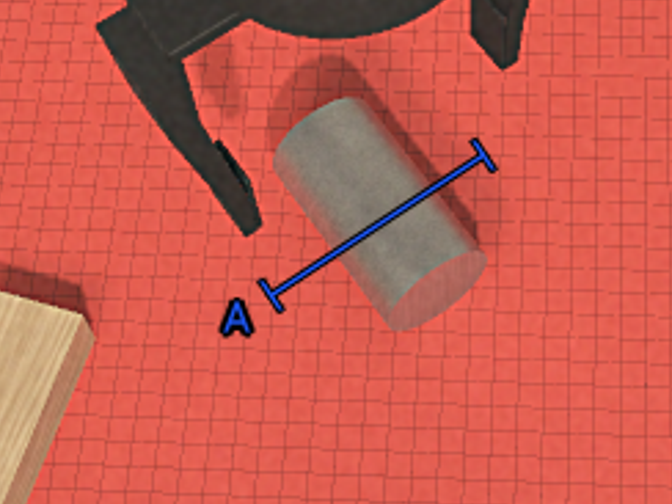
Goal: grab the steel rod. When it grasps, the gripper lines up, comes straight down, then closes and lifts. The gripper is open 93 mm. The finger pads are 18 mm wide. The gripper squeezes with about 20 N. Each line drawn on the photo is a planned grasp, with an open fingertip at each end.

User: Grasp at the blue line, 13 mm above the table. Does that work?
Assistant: Yes.
